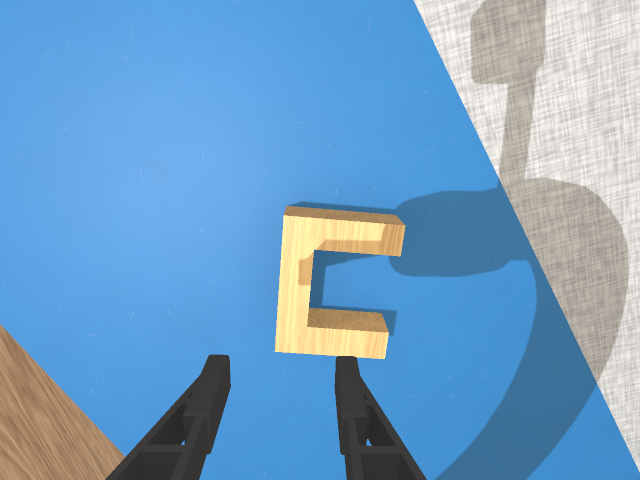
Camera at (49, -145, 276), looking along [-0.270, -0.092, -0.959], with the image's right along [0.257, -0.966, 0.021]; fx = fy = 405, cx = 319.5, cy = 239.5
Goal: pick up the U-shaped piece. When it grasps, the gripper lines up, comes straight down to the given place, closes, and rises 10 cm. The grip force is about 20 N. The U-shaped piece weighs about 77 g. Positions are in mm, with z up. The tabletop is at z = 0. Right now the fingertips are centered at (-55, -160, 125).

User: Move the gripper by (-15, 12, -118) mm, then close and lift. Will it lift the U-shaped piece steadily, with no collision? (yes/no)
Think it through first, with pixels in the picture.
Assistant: Open fingertips: (240, 287) and (303, 288)
Their height above the table: 7 mm
Way in: a finger hits the U-shaped piece at (304, 312).
Answer: no

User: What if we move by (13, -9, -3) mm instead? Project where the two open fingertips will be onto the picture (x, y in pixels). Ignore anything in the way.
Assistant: (257, 345) and (362, 347)

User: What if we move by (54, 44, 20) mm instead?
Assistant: (121, 244) and (256, 247)

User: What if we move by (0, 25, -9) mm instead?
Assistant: (179, 347) and (280, 348)
